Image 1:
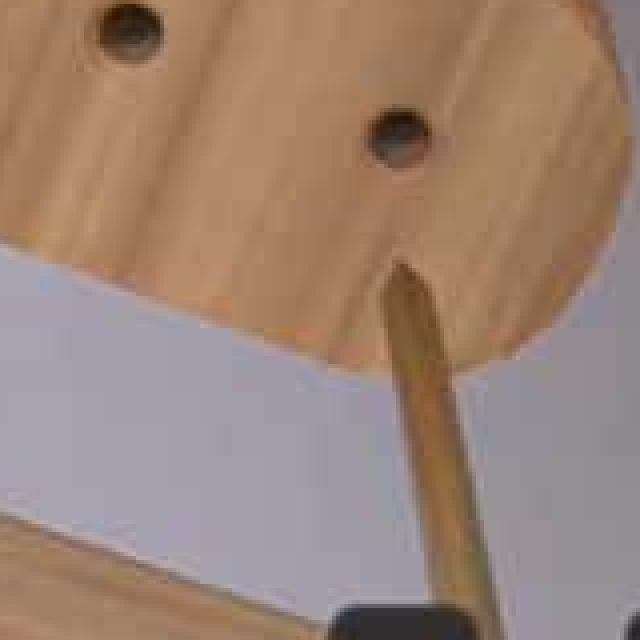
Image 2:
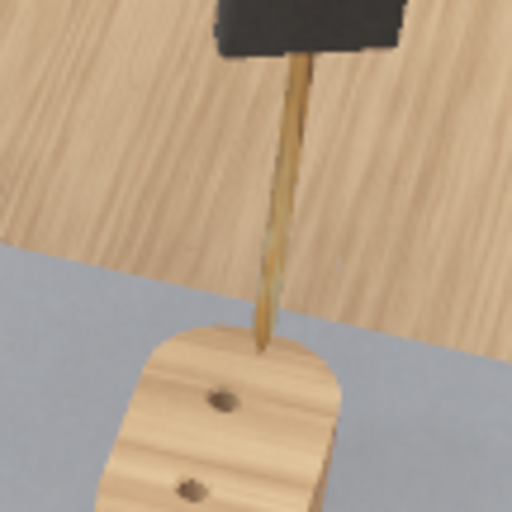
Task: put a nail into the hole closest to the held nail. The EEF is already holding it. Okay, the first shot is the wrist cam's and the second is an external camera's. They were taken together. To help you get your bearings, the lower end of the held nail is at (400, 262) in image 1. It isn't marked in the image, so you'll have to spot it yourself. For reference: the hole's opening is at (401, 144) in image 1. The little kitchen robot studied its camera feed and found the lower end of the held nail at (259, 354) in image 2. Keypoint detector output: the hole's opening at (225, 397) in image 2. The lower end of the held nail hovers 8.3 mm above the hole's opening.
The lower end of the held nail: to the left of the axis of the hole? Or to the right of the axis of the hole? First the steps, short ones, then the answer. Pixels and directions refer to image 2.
Leading end at (259, 354), hole at (225, 397)
Gap along the axis ≈ 8.3 mm
Pushed straight in, it lands at (253, 397)
Its miss has a component of 28.0 px right
Scale that way ≈ 7.49 px/mm
Offset = 28.0 / 7.49 = 3.7 mm
Answer: right

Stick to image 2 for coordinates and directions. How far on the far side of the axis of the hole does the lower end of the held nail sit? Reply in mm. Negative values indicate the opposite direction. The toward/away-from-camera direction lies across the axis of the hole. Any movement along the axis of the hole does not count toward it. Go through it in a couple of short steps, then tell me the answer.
Image 2: leading end at (259, 354), hole at (225, 397)
Image 1: leading end at (400, 262), hole at (401, 144)
Let g be the gap along the axis, d the offset away from image 2's camera, and s the offset to the right in image 2
s ≈ 3.7 mm
In image 2 it looks 6.3 mm out along the axis: 0.7 g + 0.72 d = 6.3
In image 1 it looks -0.3 mm across the axis (right is positive): 0.96 d - 0.28 s = -0.3
Solving: g = 8.2 mm, d = 0.8 mm
Answer: 0.8

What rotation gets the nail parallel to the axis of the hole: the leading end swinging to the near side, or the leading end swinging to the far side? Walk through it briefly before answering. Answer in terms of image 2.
If it were straight, the nail would be seen about 45° from end-on
It's seen about 49° from end-on
Its back end leans 49 - 45 = 4° to the far side, so its leading end points to the near side
Answer: far side
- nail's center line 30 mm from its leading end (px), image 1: (453, 542)
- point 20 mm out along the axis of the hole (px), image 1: (406, 291)
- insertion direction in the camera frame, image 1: [-0.04, -0.49, 0.87]
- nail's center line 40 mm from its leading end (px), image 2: (295, 107)
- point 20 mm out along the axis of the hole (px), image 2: (239, 290)
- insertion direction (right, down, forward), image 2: [-0.02, 0.62, 0.78]
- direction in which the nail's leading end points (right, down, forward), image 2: [-0.04, 0.68, 0.74]
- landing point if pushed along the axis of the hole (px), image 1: (398, 204)
